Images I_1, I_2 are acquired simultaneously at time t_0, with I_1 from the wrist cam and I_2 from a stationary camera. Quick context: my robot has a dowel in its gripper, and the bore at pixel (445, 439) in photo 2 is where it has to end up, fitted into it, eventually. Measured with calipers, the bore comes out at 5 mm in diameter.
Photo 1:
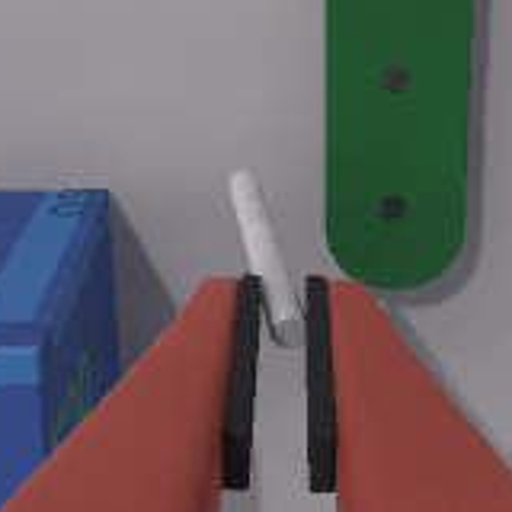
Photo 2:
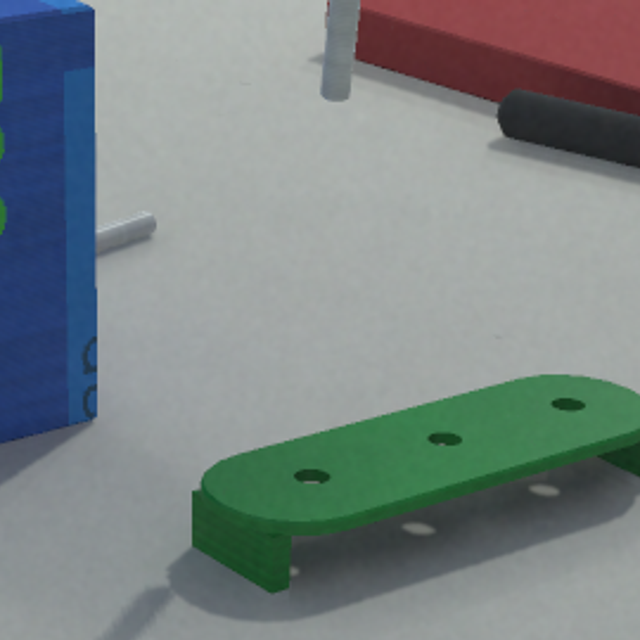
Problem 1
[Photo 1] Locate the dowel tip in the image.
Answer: (243, 182)
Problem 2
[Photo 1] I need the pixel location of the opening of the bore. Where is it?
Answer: (395, 79)
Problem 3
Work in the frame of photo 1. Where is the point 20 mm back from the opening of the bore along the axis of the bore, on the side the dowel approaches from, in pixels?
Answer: (405, 114)
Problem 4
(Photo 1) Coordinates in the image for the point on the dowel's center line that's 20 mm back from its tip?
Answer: (264, 248)
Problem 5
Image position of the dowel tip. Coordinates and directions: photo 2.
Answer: (334, 96)
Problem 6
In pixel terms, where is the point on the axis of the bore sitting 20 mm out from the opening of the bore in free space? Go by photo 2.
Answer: (454, 301)
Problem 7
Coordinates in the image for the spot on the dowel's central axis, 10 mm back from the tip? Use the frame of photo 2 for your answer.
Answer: (342, 26)
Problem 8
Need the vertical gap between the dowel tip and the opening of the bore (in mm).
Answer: 42.3
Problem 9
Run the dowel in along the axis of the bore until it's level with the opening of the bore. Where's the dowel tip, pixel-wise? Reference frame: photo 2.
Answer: (322, 388)
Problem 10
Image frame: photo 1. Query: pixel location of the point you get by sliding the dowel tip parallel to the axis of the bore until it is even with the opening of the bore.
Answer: (254, 95)
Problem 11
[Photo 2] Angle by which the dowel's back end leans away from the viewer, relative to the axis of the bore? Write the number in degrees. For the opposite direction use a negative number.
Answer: -9
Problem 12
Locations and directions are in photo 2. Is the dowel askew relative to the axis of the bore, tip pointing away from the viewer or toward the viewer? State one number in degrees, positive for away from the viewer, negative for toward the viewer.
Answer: 9
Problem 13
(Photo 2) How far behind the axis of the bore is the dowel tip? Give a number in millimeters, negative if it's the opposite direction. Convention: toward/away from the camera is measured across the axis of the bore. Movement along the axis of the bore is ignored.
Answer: 16.5
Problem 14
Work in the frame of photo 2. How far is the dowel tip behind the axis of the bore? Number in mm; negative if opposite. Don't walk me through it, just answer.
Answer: 16.5
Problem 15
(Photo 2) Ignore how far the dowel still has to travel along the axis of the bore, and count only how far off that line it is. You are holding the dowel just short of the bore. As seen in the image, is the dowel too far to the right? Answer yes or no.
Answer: No
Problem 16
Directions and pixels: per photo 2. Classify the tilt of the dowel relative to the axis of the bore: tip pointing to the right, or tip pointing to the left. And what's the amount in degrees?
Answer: 4° left
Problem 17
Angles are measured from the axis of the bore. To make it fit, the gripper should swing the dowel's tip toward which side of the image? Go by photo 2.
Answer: Right
